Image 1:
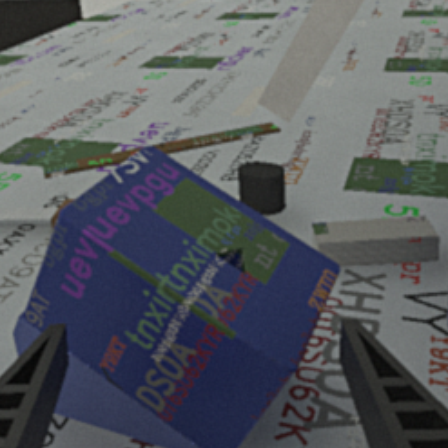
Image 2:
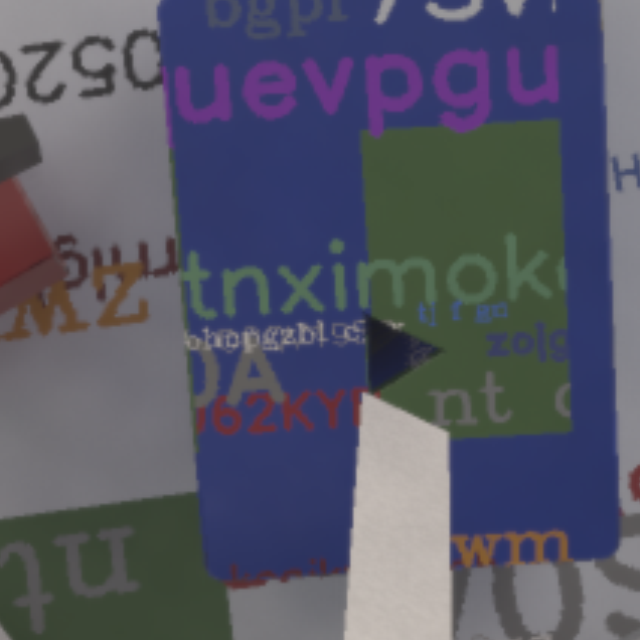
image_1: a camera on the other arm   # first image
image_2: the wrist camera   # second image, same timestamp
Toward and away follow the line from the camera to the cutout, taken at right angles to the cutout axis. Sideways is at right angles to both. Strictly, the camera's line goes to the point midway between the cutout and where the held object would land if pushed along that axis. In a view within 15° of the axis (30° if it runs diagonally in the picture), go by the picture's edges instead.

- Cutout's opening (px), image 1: (234, 258)
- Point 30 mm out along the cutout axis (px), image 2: (395, 451)
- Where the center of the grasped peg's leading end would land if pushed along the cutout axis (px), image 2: (388, 277)
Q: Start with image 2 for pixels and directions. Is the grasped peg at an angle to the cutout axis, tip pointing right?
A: Yes
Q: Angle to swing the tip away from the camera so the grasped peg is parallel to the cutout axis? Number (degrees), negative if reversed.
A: 2.2
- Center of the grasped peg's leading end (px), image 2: (392, 434)
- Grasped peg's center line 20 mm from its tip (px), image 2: (389, 527)
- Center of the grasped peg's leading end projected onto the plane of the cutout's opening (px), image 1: (206, 240)
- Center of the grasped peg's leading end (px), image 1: (276, 109)
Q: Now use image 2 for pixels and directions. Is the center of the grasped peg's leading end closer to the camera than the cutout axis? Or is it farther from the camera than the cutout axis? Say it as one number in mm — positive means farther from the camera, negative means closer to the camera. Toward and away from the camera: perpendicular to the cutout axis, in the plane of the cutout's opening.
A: -10.0
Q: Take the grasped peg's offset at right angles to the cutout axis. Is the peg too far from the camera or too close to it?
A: Too close to the camera, by 10.0 mm.
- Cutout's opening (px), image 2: (392, 354)
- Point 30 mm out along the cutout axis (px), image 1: (278, 183)
